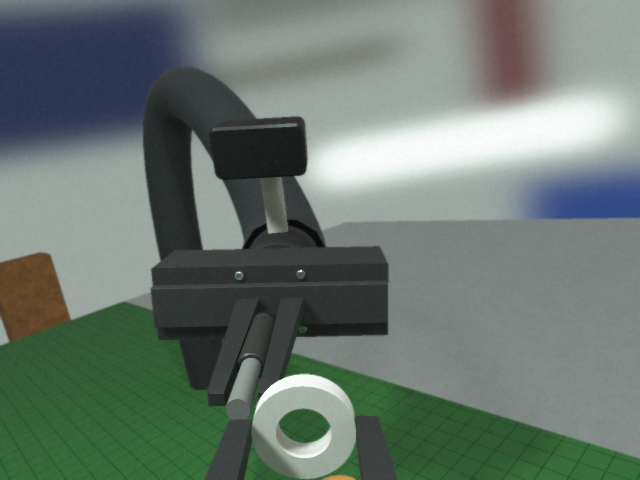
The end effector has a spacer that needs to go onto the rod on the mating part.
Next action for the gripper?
Shift the spacer 21.2 mm left and 15.2 mm away from the camera. Then push it straight on.
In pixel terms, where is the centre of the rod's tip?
(238, 410)
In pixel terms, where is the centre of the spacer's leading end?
(304, 419)
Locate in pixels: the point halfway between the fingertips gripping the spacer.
(304, 425)
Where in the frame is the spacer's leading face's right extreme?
(353, 428)
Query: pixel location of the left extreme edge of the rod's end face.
(225, 407)
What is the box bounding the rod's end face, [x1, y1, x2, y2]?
[225, 399, 250, 420]
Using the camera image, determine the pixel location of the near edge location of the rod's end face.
(239, 399)
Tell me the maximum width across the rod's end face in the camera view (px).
24 px
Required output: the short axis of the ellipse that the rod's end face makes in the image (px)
22 px
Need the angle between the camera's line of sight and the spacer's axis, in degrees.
34°
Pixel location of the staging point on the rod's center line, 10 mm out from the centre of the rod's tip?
(232, 427)
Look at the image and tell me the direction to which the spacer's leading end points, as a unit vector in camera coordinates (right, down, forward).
[0.00, -0.22, 0.98]
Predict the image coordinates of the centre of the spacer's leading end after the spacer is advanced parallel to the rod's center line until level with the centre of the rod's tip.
(307, 381)
